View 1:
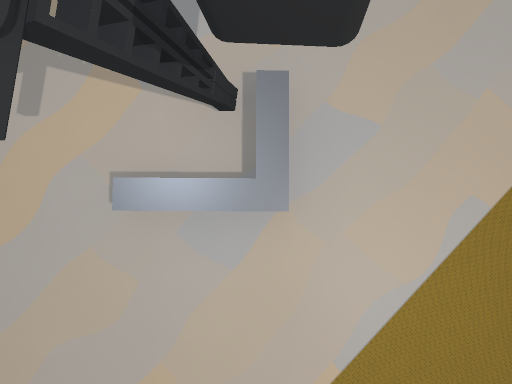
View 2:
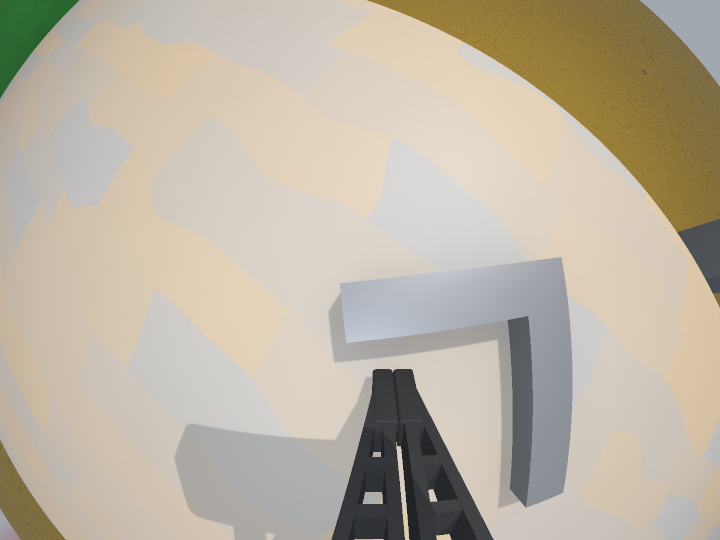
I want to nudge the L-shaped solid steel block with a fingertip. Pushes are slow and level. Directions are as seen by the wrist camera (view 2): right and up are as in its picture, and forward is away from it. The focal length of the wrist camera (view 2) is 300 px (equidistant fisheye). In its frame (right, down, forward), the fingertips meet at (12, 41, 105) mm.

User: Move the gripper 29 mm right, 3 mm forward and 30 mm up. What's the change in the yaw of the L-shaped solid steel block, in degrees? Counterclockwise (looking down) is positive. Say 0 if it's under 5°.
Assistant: -16

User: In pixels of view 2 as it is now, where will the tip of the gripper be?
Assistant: (467, 300)
